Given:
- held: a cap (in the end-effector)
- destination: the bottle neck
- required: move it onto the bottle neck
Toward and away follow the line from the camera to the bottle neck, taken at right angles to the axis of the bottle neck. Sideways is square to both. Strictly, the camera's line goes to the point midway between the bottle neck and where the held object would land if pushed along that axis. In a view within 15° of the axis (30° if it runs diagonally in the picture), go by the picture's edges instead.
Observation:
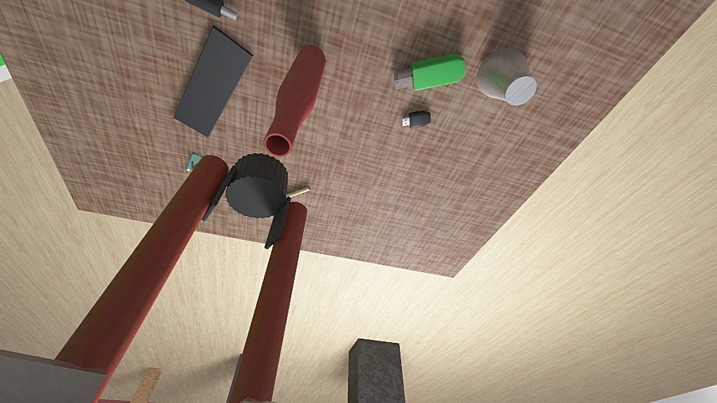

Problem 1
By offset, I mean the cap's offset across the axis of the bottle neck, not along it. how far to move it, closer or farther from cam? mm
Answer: farther, 3.8 mm
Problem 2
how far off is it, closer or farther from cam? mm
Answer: closer, 3.8 mm
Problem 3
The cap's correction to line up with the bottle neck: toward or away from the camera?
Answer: Away
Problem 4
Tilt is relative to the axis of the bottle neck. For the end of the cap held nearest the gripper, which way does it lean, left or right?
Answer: right
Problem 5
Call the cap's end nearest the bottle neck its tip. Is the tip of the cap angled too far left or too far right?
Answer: Too far left
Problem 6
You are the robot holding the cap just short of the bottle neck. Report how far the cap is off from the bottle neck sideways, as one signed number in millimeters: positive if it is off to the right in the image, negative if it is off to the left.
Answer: -1.6 mm
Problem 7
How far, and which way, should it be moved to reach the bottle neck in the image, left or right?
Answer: 1.6 mm right
